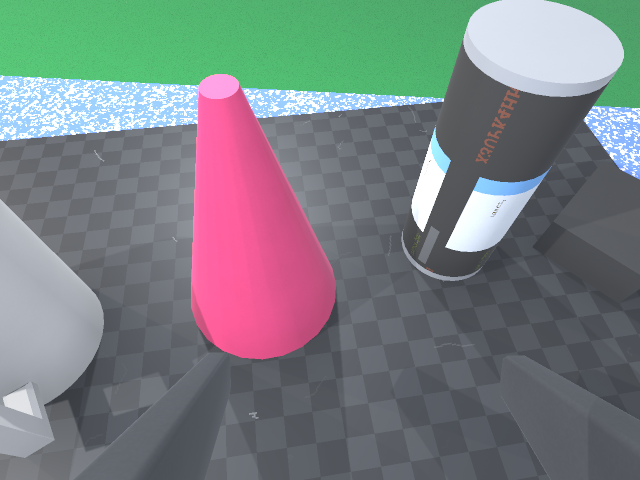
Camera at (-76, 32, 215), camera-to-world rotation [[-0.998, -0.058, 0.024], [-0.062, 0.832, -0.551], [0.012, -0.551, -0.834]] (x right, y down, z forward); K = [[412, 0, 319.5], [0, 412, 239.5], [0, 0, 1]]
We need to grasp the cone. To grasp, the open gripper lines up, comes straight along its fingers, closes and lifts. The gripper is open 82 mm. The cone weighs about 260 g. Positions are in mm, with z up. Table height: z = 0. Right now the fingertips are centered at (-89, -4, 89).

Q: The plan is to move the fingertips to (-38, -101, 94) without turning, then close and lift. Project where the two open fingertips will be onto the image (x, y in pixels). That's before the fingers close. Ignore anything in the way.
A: (151, 130) and (344, 133)

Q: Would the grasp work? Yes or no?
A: Yes

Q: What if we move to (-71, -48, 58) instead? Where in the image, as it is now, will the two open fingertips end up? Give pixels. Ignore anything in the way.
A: (220, 286) and (413, 288)

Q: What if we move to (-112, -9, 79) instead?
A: (307, 369) and (557, 371)
